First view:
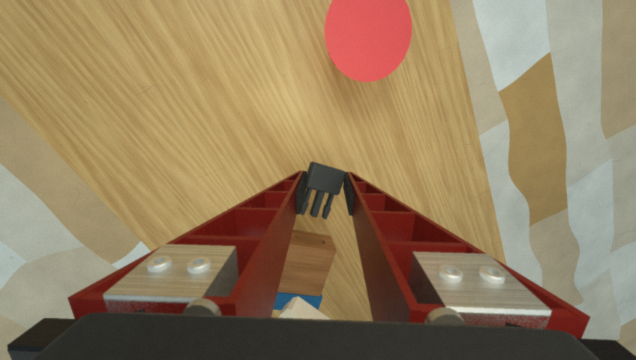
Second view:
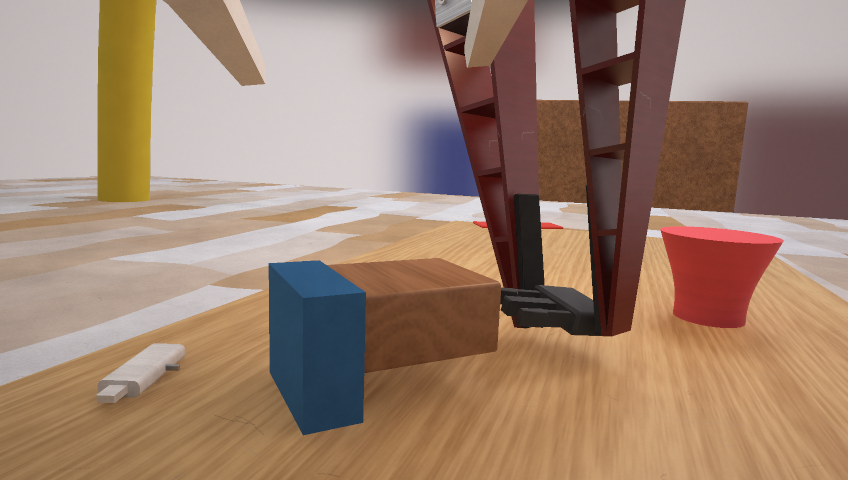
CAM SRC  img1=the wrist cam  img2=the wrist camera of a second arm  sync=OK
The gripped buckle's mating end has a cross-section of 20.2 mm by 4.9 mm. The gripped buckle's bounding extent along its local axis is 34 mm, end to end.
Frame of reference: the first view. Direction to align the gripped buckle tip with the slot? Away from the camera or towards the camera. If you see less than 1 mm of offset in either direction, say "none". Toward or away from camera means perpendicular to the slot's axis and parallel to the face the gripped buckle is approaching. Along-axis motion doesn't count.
Towards
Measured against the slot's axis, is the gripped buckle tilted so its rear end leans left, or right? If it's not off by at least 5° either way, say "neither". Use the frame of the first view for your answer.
neither
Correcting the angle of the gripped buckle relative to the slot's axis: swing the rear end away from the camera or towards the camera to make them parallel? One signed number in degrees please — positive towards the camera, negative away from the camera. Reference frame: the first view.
8
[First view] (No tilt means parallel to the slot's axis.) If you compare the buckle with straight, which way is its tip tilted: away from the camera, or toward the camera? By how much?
Toward the camera, 8 degrees
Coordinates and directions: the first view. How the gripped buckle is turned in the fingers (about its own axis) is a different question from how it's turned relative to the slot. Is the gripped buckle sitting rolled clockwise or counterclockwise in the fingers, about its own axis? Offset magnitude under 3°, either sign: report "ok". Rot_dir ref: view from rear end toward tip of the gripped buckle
Counterclockwise
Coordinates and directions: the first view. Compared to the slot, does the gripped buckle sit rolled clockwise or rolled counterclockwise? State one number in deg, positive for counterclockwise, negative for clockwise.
8
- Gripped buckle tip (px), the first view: (313, 215)
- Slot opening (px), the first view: (309, 239)
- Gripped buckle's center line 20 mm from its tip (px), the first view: (322, 187)
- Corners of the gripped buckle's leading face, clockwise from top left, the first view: (299, 212), (323, 217), (326, 219), (301, 214)
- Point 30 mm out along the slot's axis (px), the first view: (322, 198)
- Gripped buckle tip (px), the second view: (504, 305)
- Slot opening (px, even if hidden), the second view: (464, 300)
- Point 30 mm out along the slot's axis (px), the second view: (547, 291)
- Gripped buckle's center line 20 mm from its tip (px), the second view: (557, 308)
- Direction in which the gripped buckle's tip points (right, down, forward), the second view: [-0.90, -0.10, -0.43]
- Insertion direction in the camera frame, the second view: [-0.89, 0.04, -0.46]
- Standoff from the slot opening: 15.5 mm
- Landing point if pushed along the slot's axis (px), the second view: (460, 310)
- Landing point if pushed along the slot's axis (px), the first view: (306, 236)
